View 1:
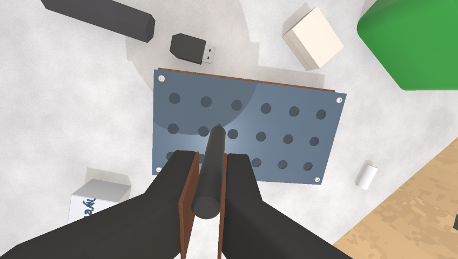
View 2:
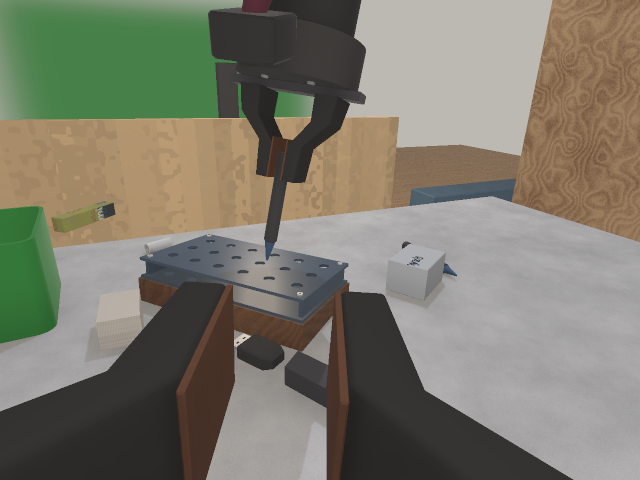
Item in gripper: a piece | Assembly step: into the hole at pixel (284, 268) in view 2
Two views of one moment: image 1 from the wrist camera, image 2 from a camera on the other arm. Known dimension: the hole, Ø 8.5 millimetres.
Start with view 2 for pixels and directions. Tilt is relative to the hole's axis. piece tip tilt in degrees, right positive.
-8.1

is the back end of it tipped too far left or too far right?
right

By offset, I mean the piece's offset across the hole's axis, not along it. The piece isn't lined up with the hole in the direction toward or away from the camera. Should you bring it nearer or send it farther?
Farther

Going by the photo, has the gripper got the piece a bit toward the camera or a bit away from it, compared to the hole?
A bit toward the camera, 2.0 mm.

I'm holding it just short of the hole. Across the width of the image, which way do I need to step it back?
To the right.

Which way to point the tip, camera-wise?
Away from the camera.

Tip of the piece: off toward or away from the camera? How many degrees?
Toward, 3.0°
